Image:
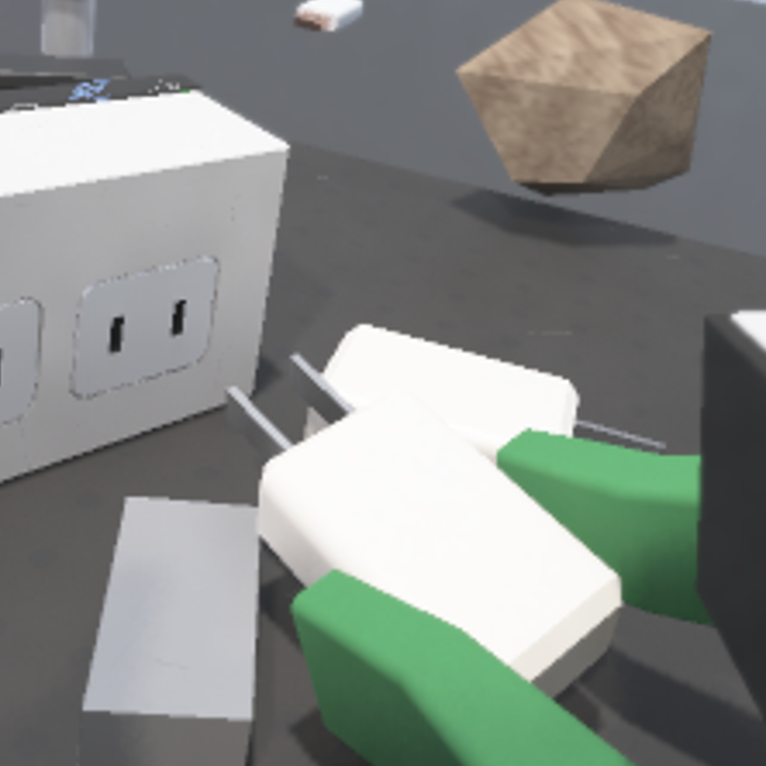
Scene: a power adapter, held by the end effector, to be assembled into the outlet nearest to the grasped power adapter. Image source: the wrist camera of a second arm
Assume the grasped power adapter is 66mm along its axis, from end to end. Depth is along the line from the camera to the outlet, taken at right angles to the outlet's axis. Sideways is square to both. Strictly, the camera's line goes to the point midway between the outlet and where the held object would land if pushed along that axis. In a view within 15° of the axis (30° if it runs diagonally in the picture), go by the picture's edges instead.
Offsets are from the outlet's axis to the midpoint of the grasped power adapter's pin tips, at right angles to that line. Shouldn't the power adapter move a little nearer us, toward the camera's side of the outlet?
Yes

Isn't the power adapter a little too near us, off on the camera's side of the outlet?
No

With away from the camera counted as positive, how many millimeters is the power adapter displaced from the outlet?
3 mm

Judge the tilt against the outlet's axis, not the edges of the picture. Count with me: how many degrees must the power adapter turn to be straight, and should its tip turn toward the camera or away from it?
5 degrees, away from the camera.

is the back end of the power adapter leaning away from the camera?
yes

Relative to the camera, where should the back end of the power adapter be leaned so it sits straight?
Toward the camera

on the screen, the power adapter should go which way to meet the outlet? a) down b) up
a

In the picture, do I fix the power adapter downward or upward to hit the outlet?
Fix it downward in the picture.

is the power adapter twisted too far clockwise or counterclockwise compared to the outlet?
counterclockwise

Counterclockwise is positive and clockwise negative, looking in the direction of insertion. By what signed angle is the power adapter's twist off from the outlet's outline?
+11°

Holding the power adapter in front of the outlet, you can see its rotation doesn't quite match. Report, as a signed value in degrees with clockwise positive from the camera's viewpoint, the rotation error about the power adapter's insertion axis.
-11 degrees

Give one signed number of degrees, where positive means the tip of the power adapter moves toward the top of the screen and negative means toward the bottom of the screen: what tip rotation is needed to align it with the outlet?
-5

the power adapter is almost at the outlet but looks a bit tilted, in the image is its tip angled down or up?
its tip is angled up.
